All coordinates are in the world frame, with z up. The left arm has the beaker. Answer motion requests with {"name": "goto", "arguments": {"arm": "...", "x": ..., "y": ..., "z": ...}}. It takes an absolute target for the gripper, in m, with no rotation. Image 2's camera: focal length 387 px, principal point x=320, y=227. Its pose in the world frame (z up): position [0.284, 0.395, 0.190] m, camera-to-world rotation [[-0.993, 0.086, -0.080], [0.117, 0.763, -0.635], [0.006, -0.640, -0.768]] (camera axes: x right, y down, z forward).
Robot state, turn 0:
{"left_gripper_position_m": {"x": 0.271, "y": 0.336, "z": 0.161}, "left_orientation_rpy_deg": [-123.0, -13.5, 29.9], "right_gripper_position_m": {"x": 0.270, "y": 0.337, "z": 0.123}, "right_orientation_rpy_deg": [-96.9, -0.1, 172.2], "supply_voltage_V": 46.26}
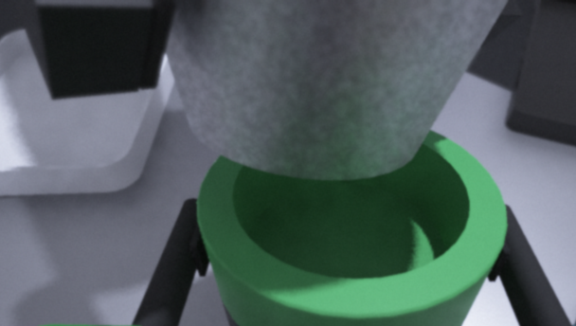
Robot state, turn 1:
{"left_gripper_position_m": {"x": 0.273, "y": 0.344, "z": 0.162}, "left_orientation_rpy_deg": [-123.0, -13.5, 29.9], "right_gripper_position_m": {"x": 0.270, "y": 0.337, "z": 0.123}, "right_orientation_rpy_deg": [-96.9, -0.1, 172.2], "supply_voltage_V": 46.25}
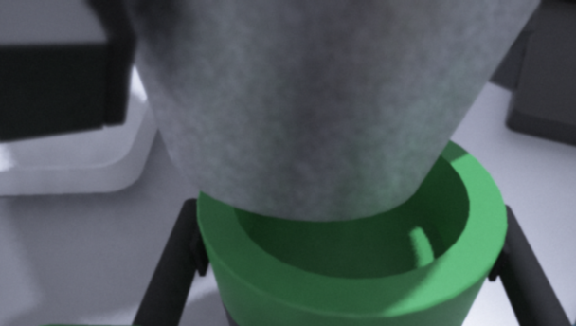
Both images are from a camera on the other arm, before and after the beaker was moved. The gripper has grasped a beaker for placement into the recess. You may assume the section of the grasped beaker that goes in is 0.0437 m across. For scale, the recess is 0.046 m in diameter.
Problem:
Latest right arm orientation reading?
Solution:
[-96.9, -0.1, 172.2]
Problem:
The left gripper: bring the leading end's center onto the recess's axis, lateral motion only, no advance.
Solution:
{"name": "goto", "arguments": {"arm": "left", "x": 0.263, "y": 0.344, "z": 0.162}}
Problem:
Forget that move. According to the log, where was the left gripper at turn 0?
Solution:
{"x": 0.271, "y": 0.336, "z": 0.161}
